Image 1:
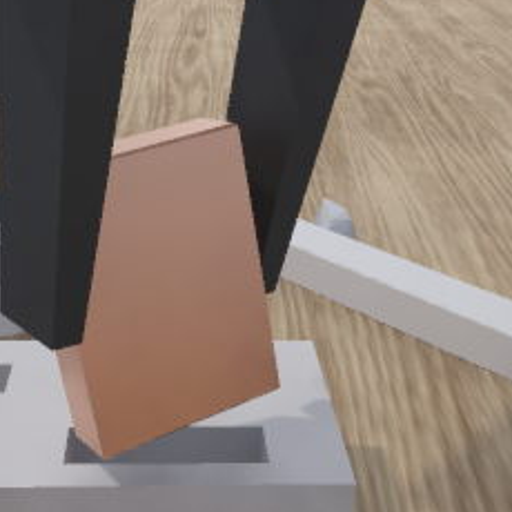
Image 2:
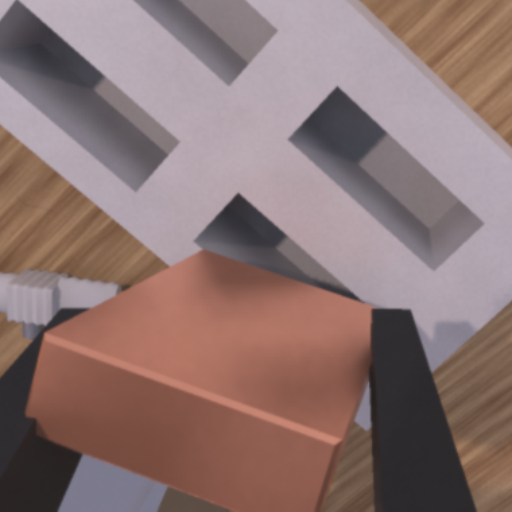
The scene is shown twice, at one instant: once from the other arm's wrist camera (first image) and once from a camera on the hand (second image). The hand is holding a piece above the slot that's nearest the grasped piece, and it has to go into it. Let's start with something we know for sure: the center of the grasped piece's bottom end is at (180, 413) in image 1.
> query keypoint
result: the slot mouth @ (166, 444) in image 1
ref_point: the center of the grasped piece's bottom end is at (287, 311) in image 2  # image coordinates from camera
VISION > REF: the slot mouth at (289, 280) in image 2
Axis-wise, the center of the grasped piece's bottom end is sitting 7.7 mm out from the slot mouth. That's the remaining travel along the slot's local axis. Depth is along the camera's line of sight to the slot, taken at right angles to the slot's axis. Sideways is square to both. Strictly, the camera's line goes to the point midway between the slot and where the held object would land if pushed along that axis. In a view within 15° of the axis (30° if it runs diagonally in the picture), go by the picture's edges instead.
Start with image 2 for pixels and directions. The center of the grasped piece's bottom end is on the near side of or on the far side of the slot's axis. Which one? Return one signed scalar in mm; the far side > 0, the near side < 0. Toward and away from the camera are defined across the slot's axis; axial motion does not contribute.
2.4

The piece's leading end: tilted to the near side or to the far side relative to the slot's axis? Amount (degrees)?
far side, 8°

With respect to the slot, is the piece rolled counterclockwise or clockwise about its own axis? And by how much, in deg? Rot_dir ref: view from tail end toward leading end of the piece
counterclockwise, 27°

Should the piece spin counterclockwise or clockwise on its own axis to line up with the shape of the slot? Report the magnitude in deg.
clockwise, 27°

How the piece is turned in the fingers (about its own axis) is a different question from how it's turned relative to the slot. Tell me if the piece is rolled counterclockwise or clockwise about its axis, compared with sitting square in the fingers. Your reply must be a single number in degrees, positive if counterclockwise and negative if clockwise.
-16

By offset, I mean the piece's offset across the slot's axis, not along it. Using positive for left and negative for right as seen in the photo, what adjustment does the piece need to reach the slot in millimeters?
+1.7 mm

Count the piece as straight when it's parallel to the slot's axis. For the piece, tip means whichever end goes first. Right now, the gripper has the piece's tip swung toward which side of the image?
Right

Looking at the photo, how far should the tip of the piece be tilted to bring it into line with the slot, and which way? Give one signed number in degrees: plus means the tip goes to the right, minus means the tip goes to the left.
-9°

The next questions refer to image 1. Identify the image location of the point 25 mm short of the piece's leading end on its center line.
(155, 291)

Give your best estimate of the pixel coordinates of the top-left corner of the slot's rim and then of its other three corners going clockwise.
(68, 427), (262, 426), (269, 463), (62, 464)

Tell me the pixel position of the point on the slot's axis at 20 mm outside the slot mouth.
(167, 351)

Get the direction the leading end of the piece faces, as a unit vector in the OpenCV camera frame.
[0.16, 0.92, 0.37]

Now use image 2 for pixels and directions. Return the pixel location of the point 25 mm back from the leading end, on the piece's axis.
(246, 356)

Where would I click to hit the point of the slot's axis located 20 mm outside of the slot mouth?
(270, 328)

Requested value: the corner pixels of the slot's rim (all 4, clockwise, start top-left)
(238, 192), (383, 319), (336, 363), (193, 241)

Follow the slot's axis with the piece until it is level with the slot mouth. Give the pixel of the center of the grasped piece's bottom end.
(293, 293)

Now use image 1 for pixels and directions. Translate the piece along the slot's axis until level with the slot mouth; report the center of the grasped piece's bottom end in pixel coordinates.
(179, 448)

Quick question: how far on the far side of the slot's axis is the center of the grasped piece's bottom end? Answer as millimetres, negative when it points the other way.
-1.5

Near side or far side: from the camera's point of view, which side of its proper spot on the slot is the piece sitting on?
Near side
